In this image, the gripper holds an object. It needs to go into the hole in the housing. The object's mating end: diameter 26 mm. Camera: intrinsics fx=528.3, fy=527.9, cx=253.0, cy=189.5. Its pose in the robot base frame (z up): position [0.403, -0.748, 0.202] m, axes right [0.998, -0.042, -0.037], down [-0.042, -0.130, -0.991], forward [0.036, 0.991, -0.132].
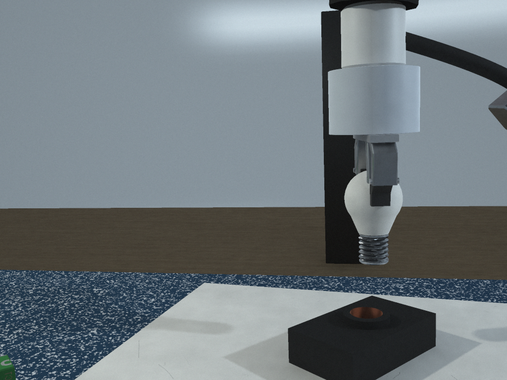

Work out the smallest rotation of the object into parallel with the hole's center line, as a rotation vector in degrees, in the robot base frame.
[0, 0, 0]
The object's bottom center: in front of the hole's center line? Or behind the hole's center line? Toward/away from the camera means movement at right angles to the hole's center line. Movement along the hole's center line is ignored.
behind
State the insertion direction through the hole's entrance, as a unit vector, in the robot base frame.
[0.00, 0.00, -1.00]
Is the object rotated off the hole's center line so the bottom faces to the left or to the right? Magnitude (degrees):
0°
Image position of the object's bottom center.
[373, 261]
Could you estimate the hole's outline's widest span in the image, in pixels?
33 px
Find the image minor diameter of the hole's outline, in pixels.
12 px
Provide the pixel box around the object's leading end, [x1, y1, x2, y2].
[360, 258, 387, 265]
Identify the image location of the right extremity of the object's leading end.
[387, 261]
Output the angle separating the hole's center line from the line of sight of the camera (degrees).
69°
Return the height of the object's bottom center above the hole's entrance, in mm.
38.0 mm
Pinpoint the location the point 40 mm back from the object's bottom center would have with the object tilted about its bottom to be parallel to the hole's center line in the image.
[373, 216]
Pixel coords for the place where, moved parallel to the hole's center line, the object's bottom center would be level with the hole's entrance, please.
[374, 303]
